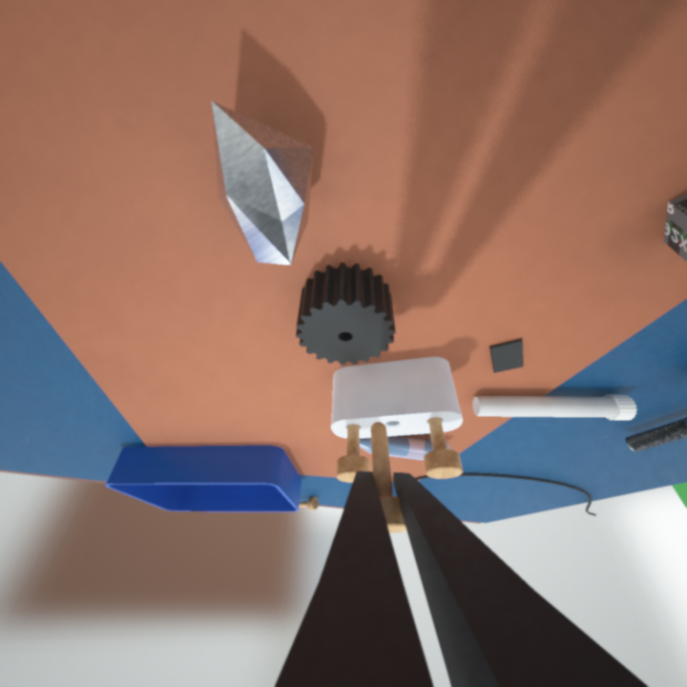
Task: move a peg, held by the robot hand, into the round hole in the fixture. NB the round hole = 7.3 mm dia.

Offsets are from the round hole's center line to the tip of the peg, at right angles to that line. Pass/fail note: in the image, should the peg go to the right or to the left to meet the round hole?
To the right
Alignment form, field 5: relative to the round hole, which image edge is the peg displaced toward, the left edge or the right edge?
Left edge
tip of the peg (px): (378, 422)
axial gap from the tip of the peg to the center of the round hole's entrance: 14.4 mm
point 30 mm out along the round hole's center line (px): (398, 485)
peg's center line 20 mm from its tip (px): (382, 473)
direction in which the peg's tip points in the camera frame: [0.00, -0.78, 0.63]
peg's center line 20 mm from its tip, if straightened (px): (381, 473)
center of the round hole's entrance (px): (393, 424)
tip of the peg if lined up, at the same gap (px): (395, 451)
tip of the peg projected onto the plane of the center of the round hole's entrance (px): (376, 391)
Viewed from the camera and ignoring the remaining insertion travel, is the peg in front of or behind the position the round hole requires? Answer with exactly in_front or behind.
in_front
